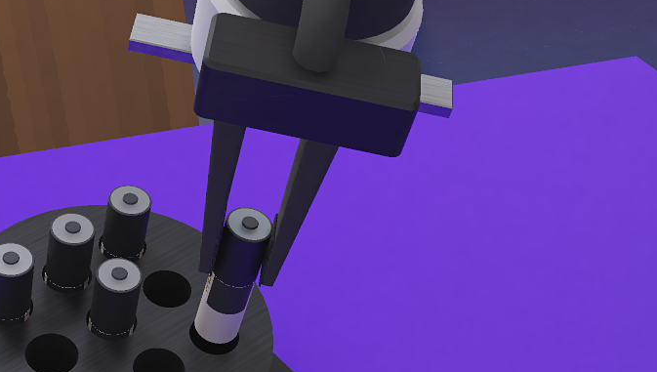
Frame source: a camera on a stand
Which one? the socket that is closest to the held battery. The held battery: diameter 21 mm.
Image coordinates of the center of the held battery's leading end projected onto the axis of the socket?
(215, 330)
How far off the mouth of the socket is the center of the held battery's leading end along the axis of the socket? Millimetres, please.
3.4 mm
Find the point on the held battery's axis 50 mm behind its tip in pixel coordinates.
(239, 255)
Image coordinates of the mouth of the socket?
(214, 334)
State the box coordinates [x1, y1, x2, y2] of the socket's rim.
[189, 314, 239, 354]
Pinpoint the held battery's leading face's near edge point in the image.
(212, 342)
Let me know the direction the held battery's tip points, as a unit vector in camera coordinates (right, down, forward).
[-0.22, 0.73, 0.64]
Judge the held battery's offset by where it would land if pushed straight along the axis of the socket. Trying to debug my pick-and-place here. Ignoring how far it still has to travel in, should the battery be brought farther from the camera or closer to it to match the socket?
Closer
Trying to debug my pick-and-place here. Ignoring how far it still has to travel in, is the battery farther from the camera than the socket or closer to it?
Farther
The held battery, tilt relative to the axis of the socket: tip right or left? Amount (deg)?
Left, 2°
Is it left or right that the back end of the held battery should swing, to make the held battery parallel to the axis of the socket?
Left
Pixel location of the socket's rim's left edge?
(189, 328)
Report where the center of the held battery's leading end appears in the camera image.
(216, 326)
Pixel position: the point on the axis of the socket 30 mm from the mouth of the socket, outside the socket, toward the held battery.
(225, 292)
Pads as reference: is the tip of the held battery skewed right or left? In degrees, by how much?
Left, 2°
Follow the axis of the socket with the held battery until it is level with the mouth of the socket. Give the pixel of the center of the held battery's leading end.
(215, 330)
